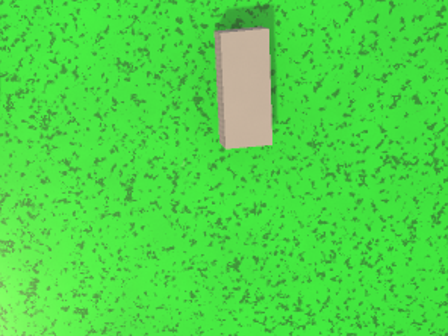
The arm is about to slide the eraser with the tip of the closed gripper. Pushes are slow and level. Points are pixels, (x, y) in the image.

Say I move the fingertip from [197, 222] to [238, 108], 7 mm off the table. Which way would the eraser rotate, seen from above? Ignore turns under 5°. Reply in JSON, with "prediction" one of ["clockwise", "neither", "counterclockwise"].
{"prediction": "neither"}
